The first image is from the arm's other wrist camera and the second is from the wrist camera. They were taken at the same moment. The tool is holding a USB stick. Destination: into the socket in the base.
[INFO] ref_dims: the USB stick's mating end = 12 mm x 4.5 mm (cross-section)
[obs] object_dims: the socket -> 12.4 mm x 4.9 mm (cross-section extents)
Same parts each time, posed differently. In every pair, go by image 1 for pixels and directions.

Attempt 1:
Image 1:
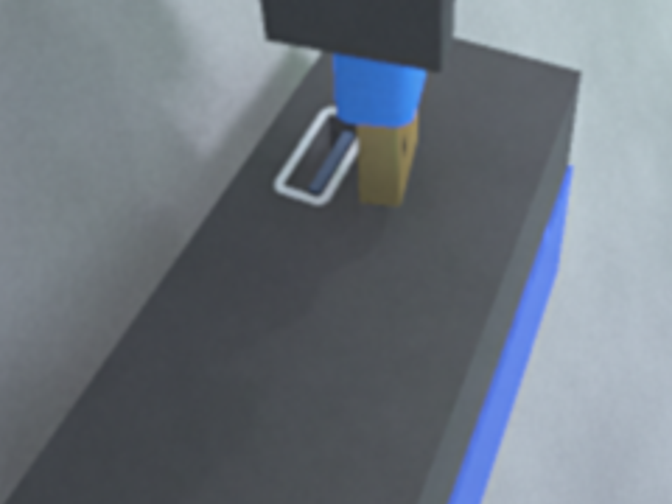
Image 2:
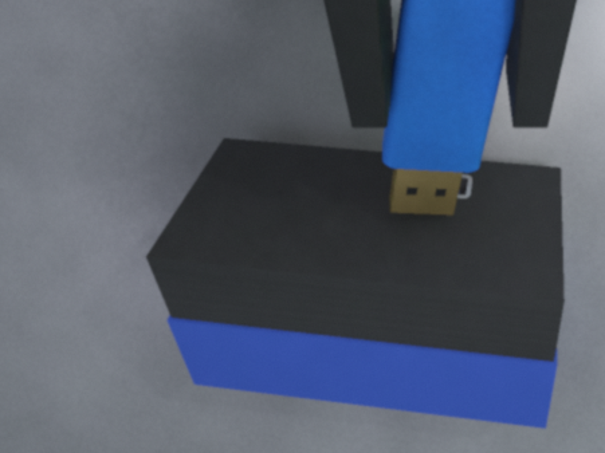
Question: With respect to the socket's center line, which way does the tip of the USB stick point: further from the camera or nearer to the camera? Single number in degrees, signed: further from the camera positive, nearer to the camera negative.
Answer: -9.6
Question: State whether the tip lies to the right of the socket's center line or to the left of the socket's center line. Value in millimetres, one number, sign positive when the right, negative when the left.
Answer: 7.3
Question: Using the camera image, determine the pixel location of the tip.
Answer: [389, 170]
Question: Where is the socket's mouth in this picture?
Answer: [325, 153]
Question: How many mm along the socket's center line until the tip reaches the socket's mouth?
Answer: 2.7 mm

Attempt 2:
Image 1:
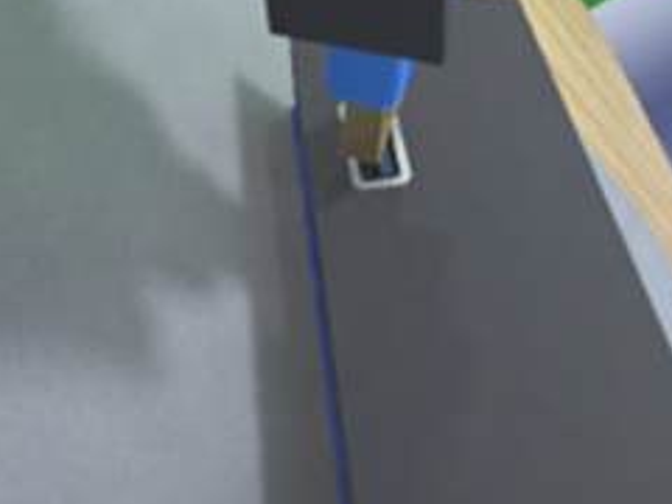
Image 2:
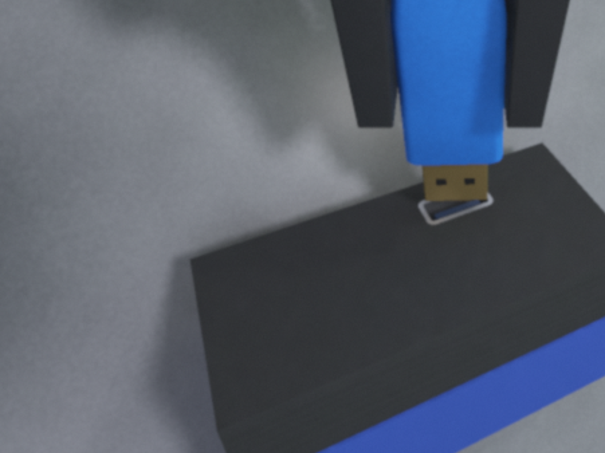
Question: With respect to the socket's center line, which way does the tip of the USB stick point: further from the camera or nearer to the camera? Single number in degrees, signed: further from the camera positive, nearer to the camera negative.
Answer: 3.4
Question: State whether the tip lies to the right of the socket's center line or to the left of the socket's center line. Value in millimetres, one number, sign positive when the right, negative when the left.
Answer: 0.0
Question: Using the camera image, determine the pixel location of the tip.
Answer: [373, 122]
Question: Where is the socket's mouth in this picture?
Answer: [373, 140]
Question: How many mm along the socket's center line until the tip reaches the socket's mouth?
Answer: 3.0 mm

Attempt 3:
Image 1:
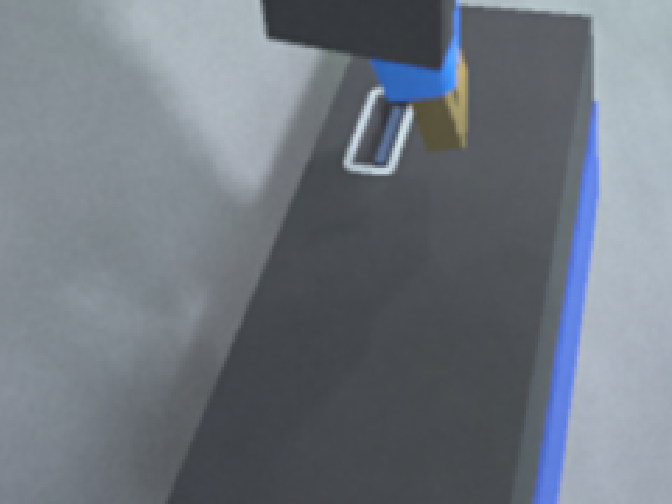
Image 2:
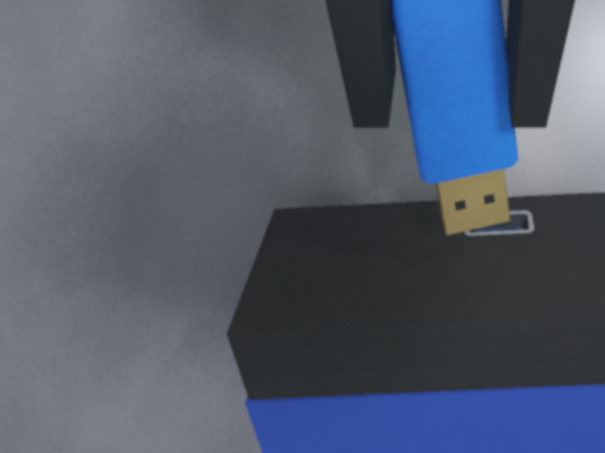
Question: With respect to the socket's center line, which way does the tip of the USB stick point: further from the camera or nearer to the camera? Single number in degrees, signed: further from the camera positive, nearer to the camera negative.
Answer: 1.3
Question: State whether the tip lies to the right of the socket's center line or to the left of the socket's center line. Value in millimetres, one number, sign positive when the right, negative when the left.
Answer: 8.4
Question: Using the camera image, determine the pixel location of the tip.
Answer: [447, 110]
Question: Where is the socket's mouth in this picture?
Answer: [381, 129]
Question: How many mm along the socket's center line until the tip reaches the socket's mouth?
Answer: 10.3 mm
